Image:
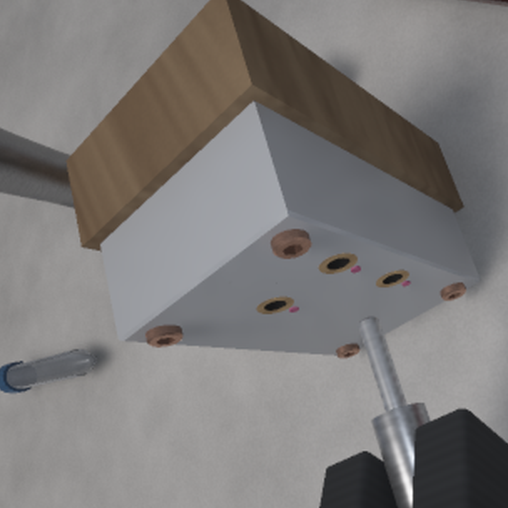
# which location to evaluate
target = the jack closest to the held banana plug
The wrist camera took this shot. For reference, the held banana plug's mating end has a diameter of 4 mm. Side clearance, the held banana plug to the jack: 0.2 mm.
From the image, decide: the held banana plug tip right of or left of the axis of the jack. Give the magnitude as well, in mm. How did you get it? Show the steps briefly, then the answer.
Tip at (367, 319), jack at (338, 263)
Gap along the axis ≈ 11.3 mm
Pushed straight in, it lands at (349, 265)
Its miss has a component of 10.4 px right
Scale that way ≈ 5.41 px/mm
Offset = 10.4 / 5.41 = 1.9 mm
Final answer: Right, 1.9 mm
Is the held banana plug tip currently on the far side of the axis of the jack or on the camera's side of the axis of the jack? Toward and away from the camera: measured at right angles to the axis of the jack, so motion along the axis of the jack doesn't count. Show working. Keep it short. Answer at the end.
Tip at (367, 319), jack at (338, 263)
Gap along the axis ≈ 11.3 mm
Pushed straight in, it lands at (349, 265)
Its miss has a component of 5.2 px away from the camera
Scale that way ≈ 2.36 px/mm
Offset = 5.2 / 2.36 = 2.2 mm
Final answer: Far side
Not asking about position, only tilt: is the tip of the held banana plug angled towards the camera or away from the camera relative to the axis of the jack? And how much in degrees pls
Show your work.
If it were straight, the held banana plug would be seen about 70° from end-on
It's seen about 70° from end-on
Its tail end leans 70 - 70 = 0°
Final answer: 0°
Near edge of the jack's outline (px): (336, 258)
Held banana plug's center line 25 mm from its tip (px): (410, 451)
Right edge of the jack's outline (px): (349, 260)
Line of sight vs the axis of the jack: 64°
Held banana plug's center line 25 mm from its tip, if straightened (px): (410, 451)
